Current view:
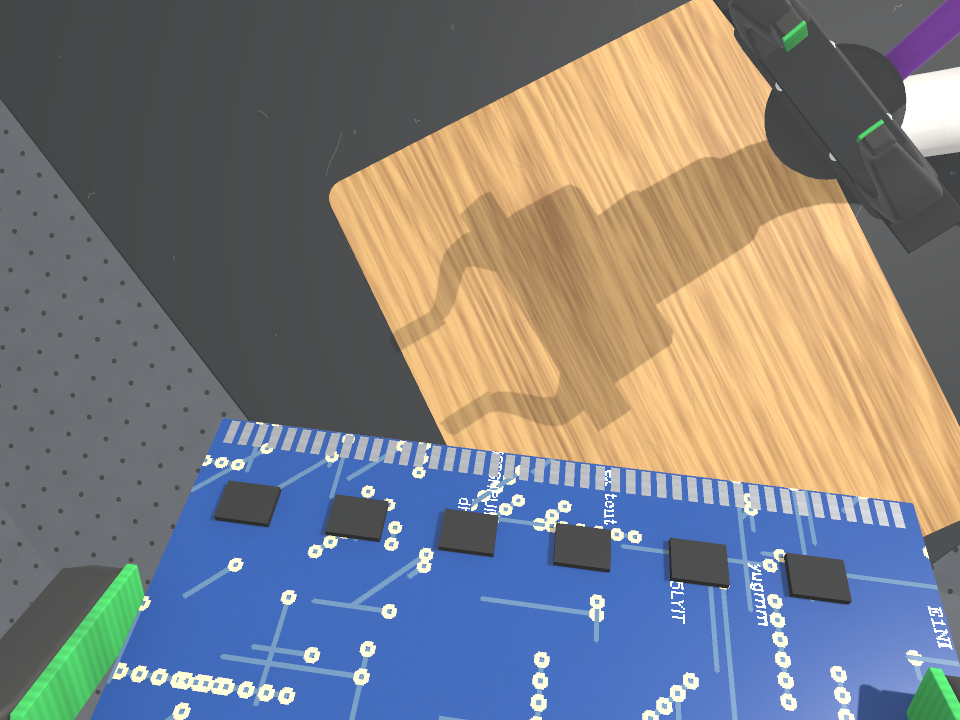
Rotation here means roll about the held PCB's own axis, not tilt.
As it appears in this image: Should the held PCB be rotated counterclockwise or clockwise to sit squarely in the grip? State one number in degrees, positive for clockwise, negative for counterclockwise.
-1

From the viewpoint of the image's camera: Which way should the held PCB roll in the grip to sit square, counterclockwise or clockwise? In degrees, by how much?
Counterclockwise, 1°
